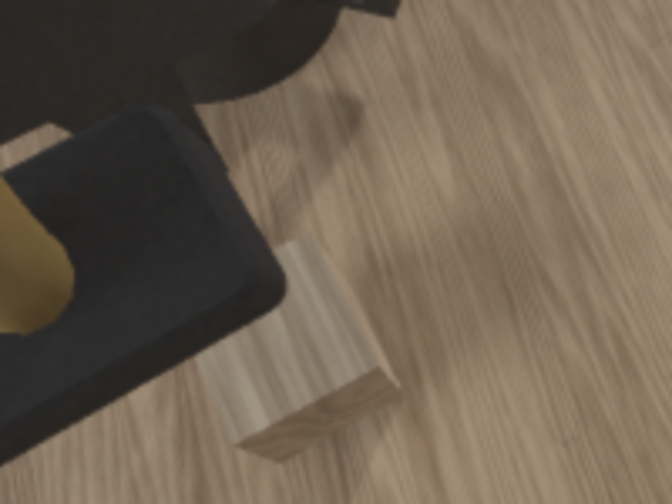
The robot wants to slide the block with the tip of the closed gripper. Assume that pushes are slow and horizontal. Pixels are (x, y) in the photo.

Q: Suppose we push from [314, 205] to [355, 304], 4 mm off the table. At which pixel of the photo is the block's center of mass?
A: [294, 350]

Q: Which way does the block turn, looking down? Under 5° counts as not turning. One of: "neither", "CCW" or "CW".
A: CW
